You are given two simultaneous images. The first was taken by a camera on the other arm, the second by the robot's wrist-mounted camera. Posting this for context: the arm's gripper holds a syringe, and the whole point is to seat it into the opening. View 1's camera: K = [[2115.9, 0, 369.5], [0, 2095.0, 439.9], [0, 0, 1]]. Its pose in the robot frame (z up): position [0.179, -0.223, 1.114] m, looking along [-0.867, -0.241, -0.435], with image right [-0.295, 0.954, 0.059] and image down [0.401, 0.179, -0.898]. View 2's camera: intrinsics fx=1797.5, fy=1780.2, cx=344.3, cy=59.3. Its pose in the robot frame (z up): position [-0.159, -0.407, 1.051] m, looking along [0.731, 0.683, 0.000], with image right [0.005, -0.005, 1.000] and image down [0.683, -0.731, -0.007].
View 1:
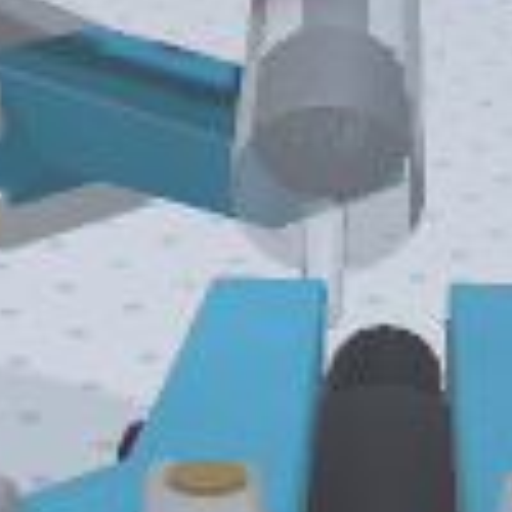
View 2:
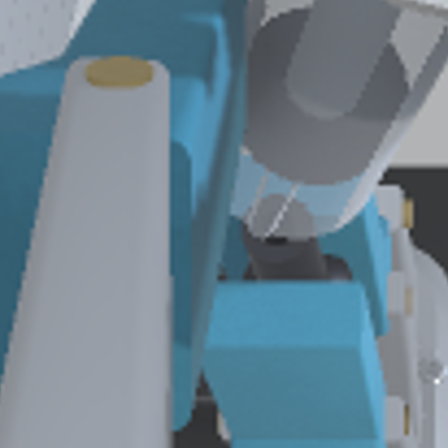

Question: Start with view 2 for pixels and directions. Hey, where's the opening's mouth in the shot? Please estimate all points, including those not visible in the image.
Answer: (277, 228)
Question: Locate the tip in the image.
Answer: (261, 224)
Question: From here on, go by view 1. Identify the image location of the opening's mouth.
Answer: (384, 379)
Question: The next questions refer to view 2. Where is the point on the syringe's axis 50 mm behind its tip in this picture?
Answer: (340, 45)
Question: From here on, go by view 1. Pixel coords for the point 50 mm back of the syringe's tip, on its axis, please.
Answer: (333, 62)
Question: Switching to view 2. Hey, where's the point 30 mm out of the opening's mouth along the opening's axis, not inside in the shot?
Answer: (246, 132)
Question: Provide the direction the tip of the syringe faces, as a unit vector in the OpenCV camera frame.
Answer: [-0.19, 0.43, 0.88]
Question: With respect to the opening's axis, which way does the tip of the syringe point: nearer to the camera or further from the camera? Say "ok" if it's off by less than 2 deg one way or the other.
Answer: further
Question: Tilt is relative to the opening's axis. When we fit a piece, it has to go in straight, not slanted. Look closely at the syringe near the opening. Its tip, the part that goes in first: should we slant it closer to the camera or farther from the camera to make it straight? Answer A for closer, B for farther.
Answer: A
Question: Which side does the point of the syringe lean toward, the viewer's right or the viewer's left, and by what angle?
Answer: The viewer's left, 15°
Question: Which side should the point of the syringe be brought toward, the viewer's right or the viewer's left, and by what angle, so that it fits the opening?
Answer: The viewer's right, 15°
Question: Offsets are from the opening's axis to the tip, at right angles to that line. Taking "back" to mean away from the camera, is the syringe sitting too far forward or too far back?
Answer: too far forward
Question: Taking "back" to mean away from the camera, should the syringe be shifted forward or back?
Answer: back
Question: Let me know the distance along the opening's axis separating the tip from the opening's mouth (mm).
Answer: 16 mm
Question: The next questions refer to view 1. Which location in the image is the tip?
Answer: (321, 316)
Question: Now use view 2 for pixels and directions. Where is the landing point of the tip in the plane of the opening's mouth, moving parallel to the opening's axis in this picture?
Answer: (276, 270)
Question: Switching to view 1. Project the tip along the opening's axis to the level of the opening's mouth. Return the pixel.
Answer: (314, 374)
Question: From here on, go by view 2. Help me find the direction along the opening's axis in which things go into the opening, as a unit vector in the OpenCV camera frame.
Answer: [0.08, 0.45, 0.89]
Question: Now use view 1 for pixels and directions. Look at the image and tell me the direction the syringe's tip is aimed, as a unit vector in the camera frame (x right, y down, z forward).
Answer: [-0.01, 0.60, -0.80]
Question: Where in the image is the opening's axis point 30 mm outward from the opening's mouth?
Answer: (387, 275)
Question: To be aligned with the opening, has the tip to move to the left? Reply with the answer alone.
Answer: no
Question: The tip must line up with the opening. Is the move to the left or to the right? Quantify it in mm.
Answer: right, 6 mm
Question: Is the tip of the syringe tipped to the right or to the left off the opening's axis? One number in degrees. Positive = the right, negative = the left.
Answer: +2
